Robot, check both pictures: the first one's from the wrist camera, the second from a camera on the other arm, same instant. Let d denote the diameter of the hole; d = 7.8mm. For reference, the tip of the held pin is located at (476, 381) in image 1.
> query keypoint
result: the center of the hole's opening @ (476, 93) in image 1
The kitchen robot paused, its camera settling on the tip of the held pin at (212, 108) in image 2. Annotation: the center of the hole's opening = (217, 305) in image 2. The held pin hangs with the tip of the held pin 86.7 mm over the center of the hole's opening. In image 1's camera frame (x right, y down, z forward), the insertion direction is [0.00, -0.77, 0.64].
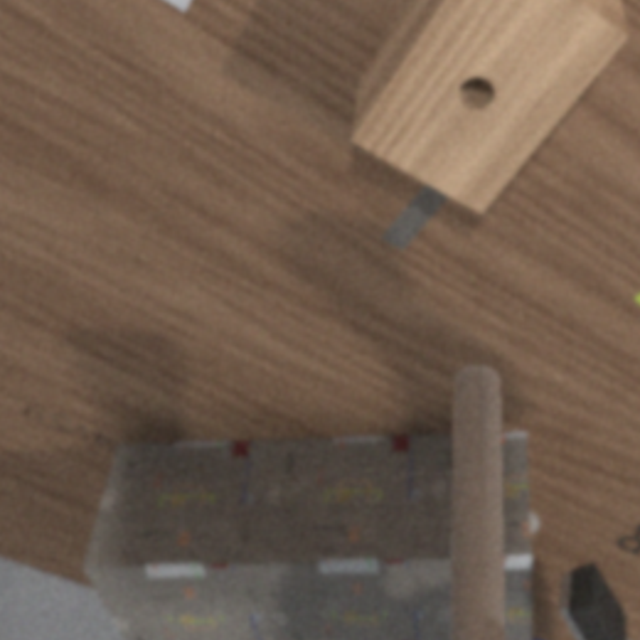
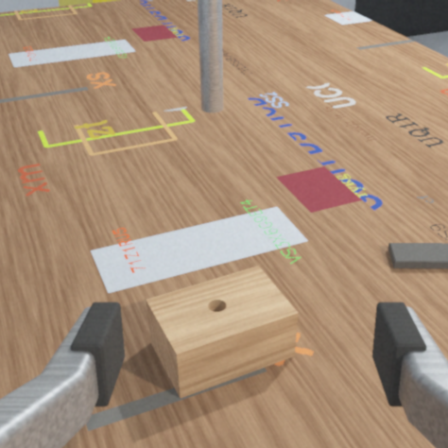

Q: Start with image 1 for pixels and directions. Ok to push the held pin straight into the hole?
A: Yes. It's lined up and straight, so push it straight in.
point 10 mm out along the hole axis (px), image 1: (476, 119)
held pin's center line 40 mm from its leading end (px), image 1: (477, 589)
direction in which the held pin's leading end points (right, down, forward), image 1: [0.00, -0.77, 0.64]
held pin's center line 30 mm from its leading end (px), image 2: (210, 14)
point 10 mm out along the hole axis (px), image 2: (216, 287)
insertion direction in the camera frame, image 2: [-0.01, 0.80, 0.60]
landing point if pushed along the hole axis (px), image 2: (217, 305)
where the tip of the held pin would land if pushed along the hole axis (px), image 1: (476, 93)
